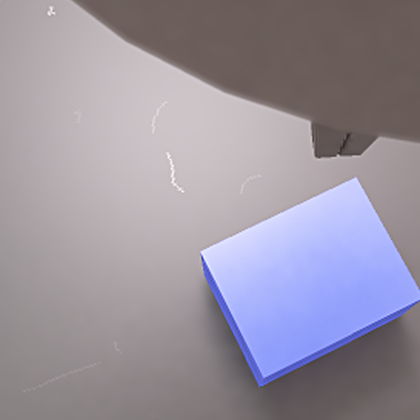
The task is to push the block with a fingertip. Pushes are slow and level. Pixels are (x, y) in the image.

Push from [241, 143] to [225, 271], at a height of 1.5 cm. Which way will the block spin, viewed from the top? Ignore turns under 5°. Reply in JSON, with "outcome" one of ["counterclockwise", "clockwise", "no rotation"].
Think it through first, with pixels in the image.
In the image, it goes mostly down.
The center of mass is at [306, 285]. Projected to the push's height, it's at [308, 281].
The push's line passes left of the center of mass.
Pushing down, left of the center of mass, turns it counterclockwise.
Answer: {"outcome": "counterclockwise"}
